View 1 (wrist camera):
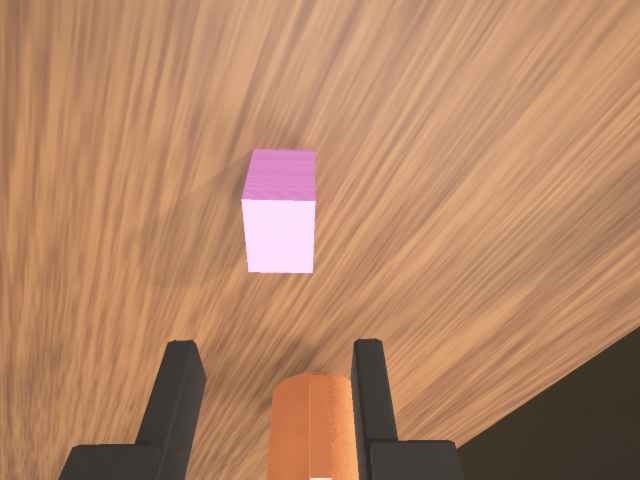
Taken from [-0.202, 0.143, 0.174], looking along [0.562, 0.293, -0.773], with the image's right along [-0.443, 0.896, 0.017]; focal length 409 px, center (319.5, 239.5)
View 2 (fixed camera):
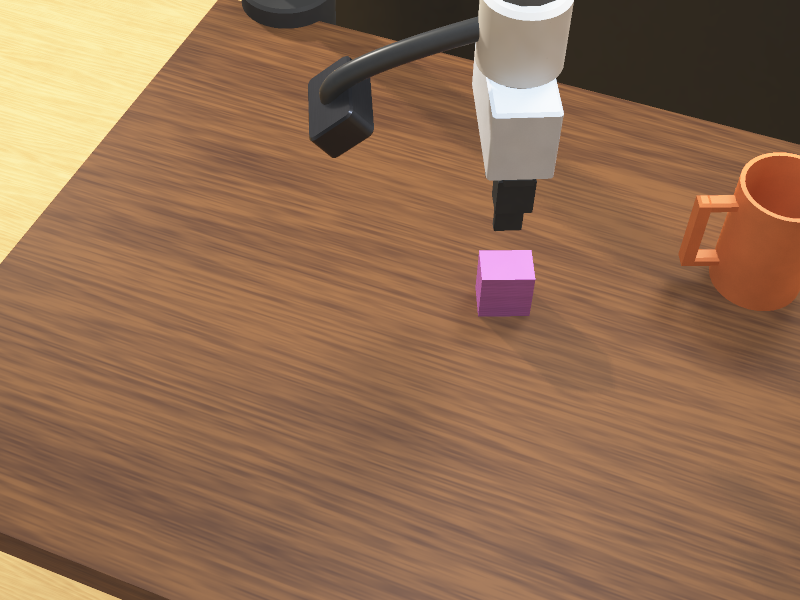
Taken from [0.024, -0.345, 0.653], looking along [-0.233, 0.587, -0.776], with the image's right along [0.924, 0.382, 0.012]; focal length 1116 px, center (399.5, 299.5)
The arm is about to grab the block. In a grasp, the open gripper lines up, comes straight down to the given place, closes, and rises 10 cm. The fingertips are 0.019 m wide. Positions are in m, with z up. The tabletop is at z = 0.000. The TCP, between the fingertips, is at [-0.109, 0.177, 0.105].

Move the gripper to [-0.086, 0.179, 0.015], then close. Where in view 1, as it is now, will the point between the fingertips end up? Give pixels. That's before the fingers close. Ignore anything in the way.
[275, 224]

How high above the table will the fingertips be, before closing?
0.015 m

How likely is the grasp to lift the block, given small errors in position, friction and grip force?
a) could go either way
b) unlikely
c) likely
c

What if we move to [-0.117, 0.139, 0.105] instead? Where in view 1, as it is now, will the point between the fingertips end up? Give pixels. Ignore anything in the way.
[148, 299]

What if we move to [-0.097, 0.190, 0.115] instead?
[301, 418]
